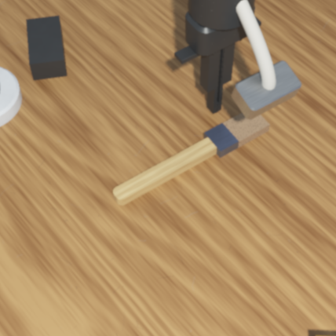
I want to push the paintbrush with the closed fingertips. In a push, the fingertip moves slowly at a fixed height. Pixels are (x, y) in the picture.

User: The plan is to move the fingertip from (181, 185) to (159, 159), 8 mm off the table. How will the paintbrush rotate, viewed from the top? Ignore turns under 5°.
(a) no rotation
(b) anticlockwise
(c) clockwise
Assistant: c
